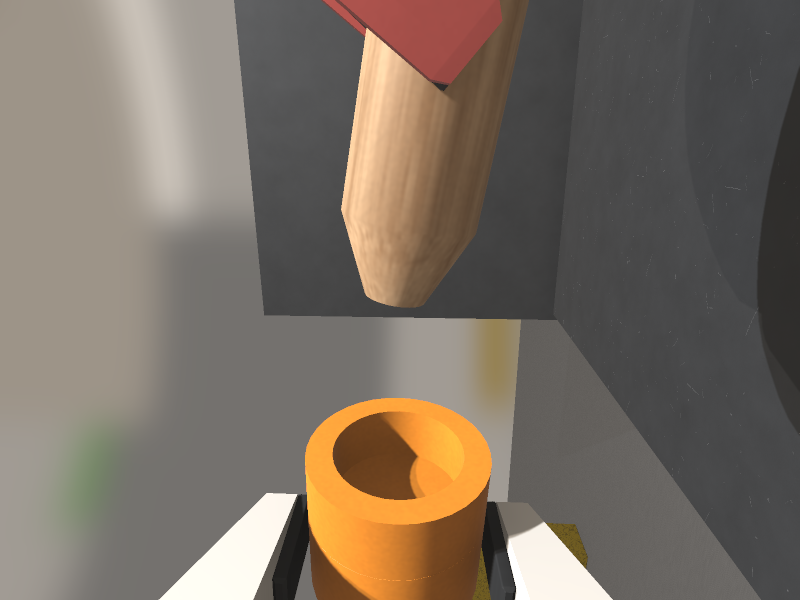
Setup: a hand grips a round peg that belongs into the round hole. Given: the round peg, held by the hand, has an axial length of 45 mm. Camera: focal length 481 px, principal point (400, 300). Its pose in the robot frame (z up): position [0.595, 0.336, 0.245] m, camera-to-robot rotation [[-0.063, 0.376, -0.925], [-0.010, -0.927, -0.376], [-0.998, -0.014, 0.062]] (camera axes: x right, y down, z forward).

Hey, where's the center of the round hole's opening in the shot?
(398, 450)

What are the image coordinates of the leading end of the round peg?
(394, 296)

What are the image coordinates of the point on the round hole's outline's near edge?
(397, 499)

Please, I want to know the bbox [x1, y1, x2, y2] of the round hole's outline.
[332, 411, 464, 499]

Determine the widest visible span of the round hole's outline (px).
132

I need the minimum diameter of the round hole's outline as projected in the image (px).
88

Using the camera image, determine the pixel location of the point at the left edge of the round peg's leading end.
(365, 291)

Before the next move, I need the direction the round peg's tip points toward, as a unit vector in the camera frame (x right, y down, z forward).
[-0.18, 0.94, 0.30]

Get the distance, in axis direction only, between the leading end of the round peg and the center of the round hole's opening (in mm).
25.6

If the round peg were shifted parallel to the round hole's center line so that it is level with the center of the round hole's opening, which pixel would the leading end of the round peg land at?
(390, 448)

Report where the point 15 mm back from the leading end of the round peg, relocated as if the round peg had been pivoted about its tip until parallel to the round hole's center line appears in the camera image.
(397, 185)

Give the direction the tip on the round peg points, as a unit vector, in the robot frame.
[0.09, -0.98, 0.18]

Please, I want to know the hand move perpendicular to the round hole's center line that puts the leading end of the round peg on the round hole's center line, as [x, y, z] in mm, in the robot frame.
[0.2, -0.1, -1.3]

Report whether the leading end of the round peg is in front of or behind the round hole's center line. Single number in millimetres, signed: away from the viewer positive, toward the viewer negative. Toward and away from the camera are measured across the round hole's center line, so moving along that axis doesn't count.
0.2

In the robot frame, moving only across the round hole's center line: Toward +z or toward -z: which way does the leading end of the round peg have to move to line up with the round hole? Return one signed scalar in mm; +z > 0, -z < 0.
-1.3

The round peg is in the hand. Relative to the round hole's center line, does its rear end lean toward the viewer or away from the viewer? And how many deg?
4.7° away

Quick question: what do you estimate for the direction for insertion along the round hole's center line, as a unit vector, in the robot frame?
[0.00, -1.00, 0.04]
